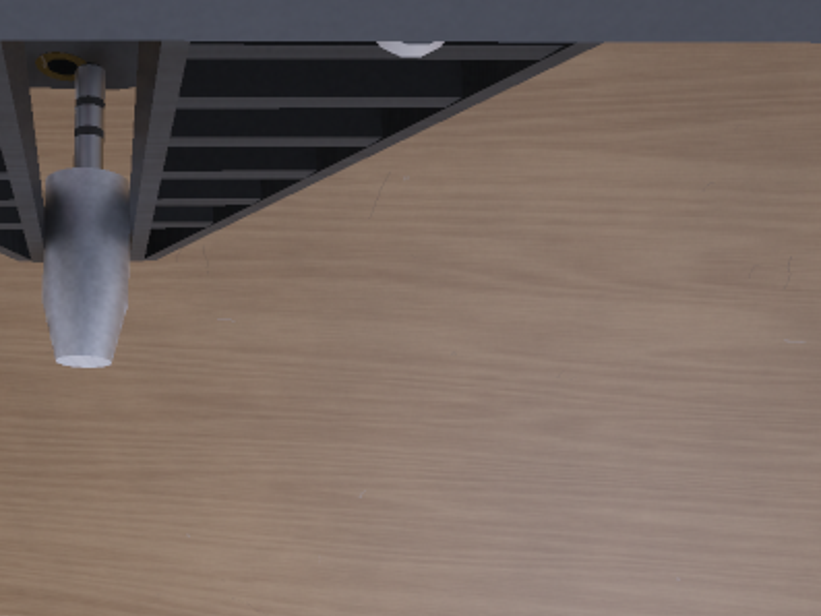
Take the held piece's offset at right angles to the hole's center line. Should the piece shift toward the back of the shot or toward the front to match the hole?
Toward the back

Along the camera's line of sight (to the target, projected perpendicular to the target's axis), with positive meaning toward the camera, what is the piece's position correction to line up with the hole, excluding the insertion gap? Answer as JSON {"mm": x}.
{"mm": -3.2}

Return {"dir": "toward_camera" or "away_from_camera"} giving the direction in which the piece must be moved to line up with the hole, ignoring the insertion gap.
{"dir": "away_from_camera"}

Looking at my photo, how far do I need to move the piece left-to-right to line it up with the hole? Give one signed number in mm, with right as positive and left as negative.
-3.3 mm

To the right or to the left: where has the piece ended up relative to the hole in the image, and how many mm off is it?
To the right, 3.3 mm

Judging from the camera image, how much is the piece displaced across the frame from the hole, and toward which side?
3.3 mm toward the right

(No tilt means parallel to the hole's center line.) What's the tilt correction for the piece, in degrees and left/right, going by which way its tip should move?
4° right

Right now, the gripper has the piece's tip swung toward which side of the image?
Left
